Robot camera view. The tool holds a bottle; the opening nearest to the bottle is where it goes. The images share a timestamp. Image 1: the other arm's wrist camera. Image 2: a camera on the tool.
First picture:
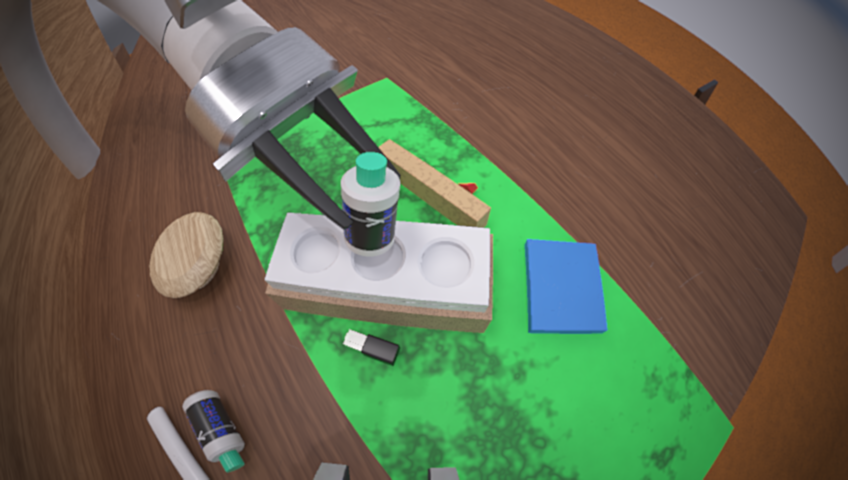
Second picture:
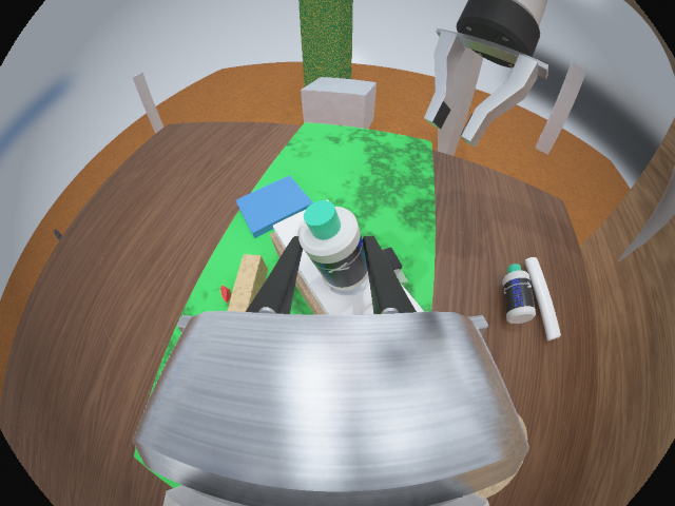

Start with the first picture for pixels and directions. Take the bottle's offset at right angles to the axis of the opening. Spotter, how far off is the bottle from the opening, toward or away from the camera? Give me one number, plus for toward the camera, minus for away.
-5.2 mm
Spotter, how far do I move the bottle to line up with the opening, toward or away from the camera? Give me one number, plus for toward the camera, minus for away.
+5.2 mm
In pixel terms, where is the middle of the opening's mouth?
(378, 255)
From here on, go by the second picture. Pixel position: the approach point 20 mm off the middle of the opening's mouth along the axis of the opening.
(347, 258)
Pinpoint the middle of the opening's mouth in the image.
(347, 272)
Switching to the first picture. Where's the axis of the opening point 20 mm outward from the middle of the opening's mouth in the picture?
(373, 240)
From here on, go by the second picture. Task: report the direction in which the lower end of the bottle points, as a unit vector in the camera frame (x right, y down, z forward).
[0.25, 0.53, 0.81]
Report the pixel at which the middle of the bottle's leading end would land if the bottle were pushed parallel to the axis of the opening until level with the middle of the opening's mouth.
(346, 279)
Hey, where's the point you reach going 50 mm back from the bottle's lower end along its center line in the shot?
(325, 225)
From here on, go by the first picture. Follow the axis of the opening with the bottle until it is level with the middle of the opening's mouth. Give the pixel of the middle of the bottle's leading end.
(372, 249)
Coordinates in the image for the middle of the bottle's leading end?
(369, 238)
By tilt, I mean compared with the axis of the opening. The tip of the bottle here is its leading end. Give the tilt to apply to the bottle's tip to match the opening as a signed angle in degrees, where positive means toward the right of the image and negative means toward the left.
+11°
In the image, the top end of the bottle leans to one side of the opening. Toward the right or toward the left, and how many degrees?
Toward the right, 11°
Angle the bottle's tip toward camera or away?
away
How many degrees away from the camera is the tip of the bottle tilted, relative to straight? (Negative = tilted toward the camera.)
-9°
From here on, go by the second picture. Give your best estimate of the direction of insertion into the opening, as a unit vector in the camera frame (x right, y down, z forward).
[0.00, 0.56, 0.83]
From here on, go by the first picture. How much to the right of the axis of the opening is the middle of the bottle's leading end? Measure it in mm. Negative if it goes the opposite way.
-2.7
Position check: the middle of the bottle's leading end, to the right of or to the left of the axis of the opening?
Left
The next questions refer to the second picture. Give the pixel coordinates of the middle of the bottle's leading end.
(347, 270)
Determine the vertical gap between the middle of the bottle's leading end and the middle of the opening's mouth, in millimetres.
14.8 mm
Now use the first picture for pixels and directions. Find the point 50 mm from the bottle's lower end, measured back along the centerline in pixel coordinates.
(370, 177)
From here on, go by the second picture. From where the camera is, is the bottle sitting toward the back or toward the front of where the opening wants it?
front
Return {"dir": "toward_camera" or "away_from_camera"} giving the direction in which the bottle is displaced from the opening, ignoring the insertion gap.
{"dir": "toward_camera"}
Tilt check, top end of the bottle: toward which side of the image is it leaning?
Left
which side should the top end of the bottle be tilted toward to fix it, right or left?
right
